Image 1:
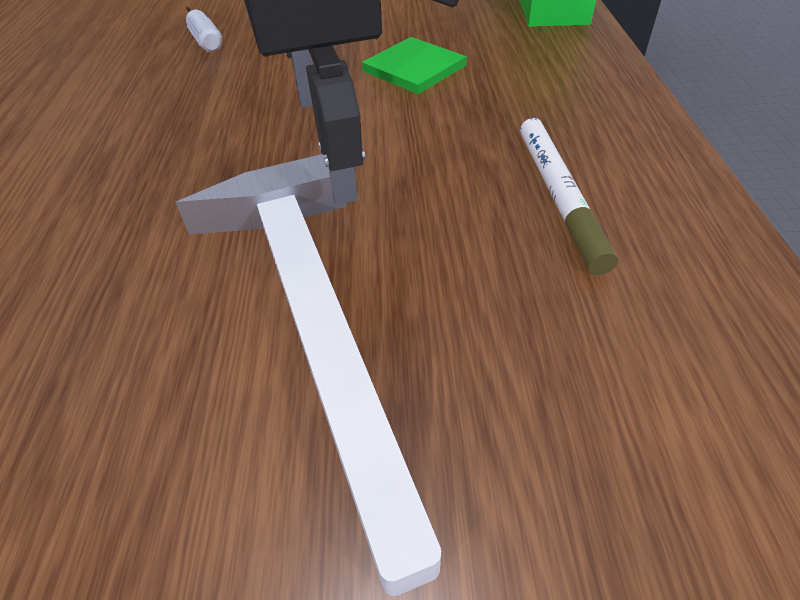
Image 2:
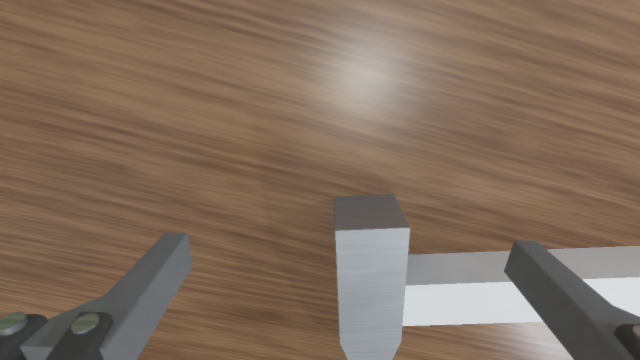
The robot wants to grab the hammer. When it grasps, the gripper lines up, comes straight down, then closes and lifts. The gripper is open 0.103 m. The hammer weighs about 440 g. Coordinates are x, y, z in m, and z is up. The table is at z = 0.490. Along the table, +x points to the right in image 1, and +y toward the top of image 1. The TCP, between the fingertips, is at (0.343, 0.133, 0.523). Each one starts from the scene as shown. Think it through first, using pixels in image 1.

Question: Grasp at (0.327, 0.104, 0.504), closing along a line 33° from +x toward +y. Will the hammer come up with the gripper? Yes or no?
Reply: Open fingertips: (220, 233) and (372, 171)
Their height above the table: 0.014 m
Way in: clear.
The fingers overlap it by 0.011 m from their tips.
Width at the pads: 0.057 m
Once gripped, the pads press on it about 10° from head-on.
Weight: about 440 g
Center of mass: (283, 210), 0.014 m horizontally from the middle of where it's gripped
The pads can hold that.
Answer: Yes

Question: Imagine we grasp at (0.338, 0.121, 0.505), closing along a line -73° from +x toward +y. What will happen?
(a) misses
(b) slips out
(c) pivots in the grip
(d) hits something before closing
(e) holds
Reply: Open fingertips: (306, 139) and (338, 233)
Their height above the table: 0.015 m
Way in: clear.
The fingers overlap it by 0.011 m from their tips.
Width at the pads: 0.025 m
Once gripped, the pads press on it head-on.
Weight: about 440 g
Center of mass: (283, 210), 0.032 m horizontally from the middle of where it's gripped
The pads can hold that.
Answer: e

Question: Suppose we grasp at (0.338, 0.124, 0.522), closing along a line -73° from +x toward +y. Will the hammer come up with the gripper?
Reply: Open fingertips: (302, 114) and (334, 206)
Their height above the table: 0.032 m
Way in: clear.
Between the pads: nothing. They close 0.007 m short of it.
Answer: No.

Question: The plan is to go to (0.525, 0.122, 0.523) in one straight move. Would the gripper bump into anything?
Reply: Path of the gripper's tip: (325, 146) to (626, 147)
Height above the table: 0.033 m to 0.033 m
Nothing is in the way.
Answer: No.
